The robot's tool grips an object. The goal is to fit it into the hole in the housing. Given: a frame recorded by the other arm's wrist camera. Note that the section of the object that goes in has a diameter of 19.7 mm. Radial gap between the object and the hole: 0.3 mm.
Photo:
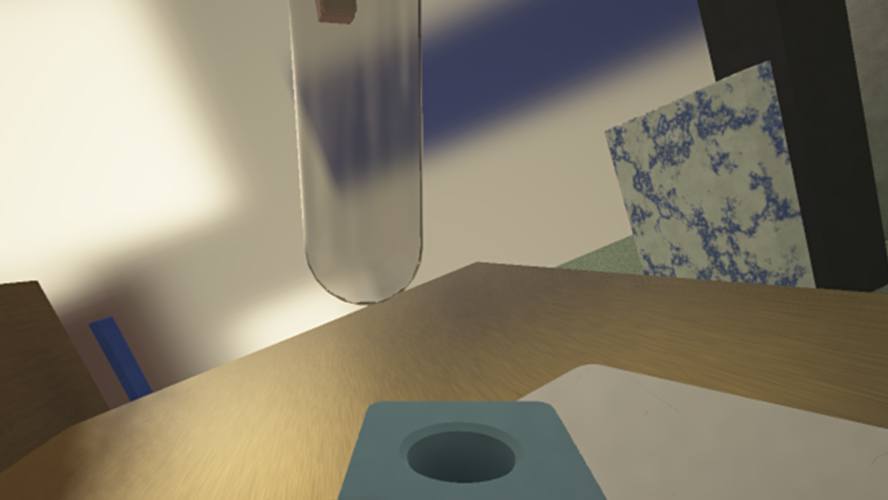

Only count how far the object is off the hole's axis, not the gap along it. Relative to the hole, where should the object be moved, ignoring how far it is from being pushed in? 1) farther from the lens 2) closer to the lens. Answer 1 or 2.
2

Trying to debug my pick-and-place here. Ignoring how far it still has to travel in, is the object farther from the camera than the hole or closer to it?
Farther

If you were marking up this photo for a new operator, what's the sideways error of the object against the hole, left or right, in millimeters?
Left, 16.6 mm

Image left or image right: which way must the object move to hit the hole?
Image right
